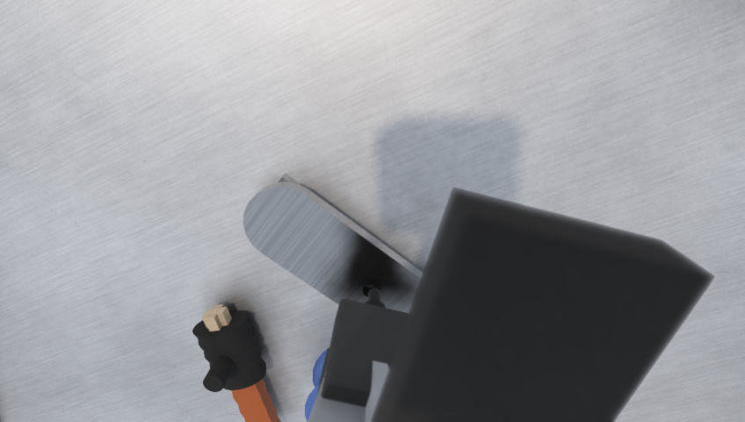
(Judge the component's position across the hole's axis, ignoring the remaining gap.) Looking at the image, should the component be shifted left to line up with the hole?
Yes
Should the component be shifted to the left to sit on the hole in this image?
Yes
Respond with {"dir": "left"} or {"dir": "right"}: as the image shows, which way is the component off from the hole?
{"dir": "right"}
